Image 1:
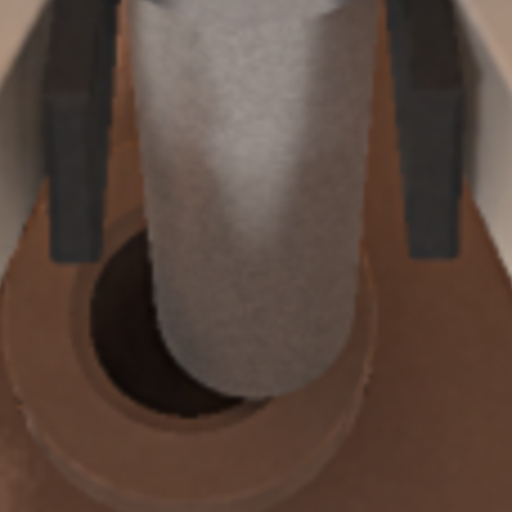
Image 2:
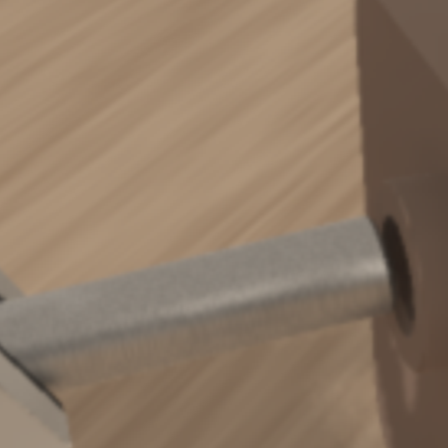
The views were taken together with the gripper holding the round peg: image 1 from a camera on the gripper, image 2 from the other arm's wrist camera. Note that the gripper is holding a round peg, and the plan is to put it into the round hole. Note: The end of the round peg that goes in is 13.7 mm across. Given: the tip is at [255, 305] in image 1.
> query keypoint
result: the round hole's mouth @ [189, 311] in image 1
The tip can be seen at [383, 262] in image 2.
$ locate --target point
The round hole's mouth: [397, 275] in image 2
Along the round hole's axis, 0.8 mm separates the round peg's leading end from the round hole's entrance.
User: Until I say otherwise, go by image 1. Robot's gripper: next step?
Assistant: Swing the round peg's rear end 6° down in the image, pivoting on its tip. Shift the round peg 5 mm left. Then slide it straight in.
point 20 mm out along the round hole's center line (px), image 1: [183, 235]
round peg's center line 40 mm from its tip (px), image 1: [252, 57]
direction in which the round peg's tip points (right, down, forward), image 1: [0.01, 0.56, 0.83]
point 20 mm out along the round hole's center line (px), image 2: [252, 295]
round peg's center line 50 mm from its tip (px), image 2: [32, 346]
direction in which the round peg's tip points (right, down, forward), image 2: [0.97, -0.23, 0.02]
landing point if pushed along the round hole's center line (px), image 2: [389, 261]
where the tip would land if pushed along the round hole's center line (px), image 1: [255, 308]
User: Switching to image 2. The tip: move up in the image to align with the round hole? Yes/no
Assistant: no
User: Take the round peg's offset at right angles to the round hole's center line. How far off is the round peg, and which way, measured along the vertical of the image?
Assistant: 2 mm toward the top
